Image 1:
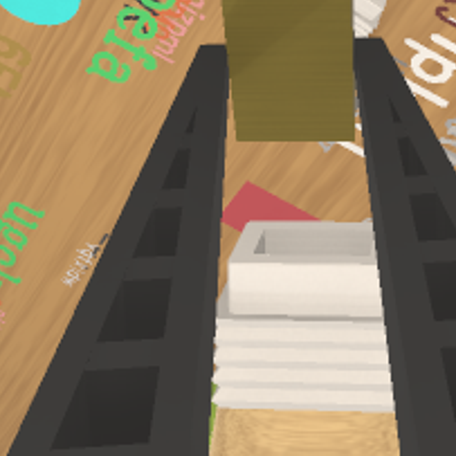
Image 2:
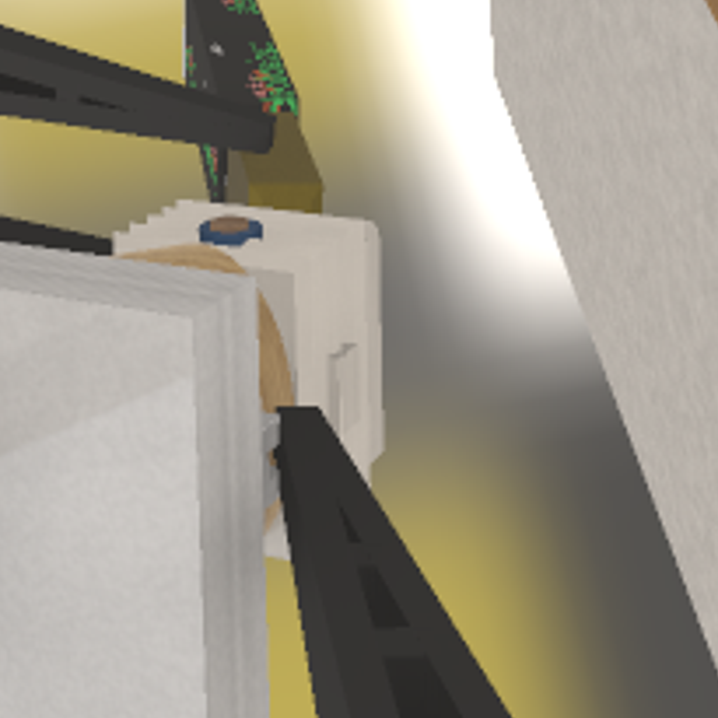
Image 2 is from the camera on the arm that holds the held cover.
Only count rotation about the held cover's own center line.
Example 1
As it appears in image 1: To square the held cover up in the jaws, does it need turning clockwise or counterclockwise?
Counterclockwise
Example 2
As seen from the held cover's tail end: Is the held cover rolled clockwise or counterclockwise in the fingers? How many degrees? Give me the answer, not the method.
4 deg counterclockwise
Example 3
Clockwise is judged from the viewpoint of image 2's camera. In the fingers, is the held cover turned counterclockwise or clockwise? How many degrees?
4 deg counterclockwise
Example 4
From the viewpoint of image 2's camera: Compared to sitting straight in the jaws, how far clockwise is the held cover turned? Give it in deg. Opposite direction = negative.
-4
